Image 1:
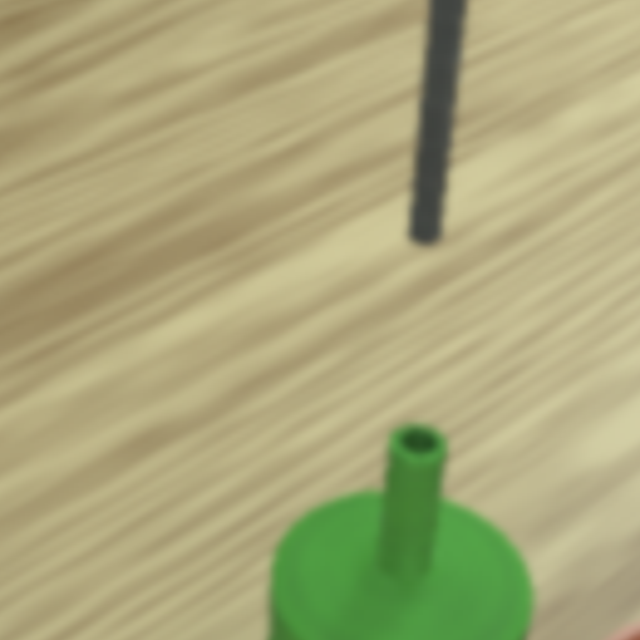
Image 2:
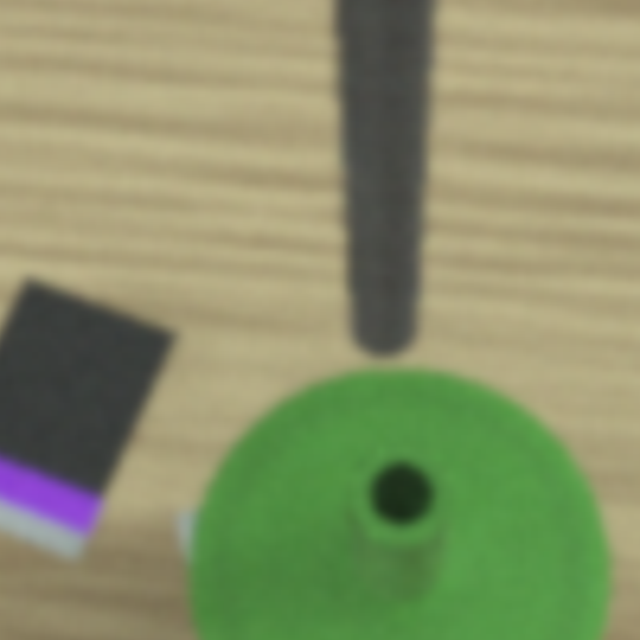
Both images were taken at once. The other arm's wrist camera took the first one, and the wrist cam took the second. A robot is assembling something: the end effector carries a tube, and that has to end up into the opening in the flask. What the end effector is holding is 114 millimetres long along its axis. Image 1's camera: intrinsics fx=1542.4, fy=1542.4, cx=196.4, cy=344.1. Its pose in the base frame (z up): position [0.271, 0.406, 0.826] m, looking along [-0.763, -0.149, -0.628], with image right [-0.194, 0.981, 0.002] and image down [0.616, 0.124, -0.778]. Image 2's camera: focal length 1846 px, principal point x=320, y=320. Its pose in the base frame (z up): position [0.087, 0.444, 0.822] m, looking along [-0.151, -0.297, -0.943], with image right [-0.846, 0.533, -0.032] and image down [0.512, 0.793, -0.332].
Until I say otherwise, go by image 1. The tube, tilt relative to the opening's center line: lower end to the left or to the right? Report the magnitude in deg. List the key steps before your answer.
Lower end at x=424, y=236
30 mm back along its center line: x=441, y=71
If it were straight, that would be at x=443, y=72
The difference has a component of 2.2 px to the left
At about 6.69 px/mm, that's 2.2 / 6.69 = 0.3 mm
Its rear end leans asin(0.3 / 30) = 1° that way, so its lower end points to the right
So: 1° right
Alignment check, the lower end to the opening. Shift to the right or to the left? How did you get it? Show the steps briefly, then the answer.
Lower end at x=424, y=236, opening at x=418, y=441
Gap along the axis ≈ 45.0 mm
Pushed straight in, it lands at x=400, y=439
Its miss has a component of 17.8 px to the left
Scale that way ≈ 5.57 px/mm
Offset = 17.8 / 5.57 = 3.2 mm
So: Right
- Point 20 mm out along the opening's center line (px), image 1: x=429, y=356
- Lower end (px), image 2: x=384, y=326
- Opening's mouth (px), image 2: x=401, y=493
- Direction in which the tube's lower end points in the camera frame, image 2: [0.03, 0.34, 0.94]
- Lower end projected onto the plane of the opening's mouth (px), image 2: x=383, y=469
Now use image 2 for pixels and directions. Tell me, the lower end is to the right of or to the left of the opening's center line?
Left
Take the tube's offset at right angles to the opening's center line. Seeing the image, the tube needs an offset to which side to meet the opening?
The right
